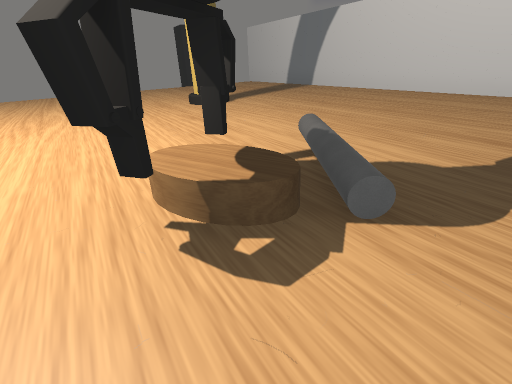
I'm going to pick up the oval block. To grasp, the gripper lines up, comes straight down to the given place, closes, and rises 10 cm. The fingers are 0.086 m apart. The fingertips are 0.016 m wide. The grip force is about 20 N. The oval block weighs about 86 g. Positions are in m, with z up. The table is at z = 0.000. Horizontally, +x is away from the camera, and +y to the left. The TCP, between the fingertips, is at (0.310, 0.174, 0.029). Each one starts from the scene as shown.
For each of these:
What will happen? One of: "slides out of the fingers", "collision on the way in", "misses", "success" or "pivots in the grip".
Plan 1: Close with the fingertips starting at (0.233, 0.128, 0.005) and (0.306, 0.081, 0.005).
collision on the way in
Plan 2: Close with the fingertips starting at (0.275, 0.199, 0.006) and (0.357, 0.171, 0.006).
success
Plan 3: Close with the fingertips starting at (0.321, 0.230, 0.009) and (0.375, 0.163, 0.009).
misses
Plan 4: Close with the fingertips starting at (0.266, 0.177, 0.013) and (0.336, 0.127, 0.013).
success
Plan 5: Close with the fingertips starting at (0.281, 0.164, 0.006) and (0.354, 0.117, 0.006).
collision on the way in
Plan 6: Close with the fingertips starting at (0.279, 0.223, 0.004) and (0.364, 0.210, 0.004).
misses
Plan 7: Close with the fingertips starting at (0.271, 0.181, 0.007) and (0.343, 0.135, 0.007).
success
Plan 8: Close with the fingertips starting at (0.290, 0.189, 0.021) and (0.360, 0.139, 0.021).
collision on the way in
